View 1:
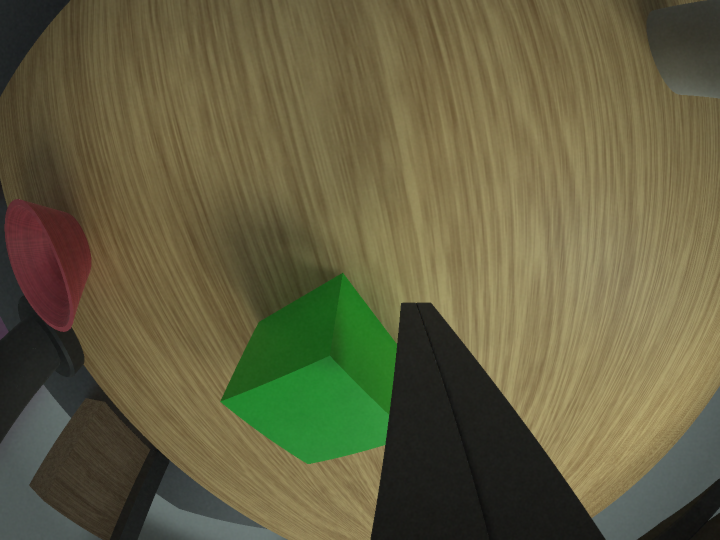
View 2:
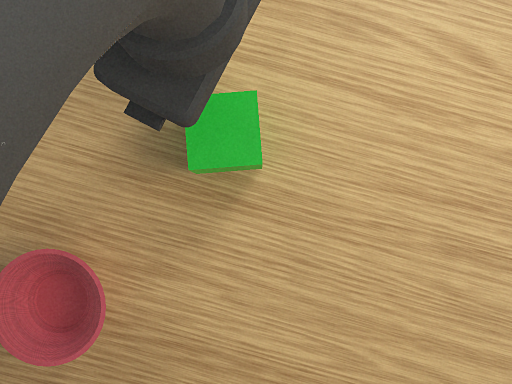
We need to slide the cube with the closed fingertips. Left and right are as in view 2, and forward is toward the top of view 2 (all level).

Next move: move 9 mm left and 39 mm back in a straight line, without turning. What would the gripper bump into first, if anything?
The cube
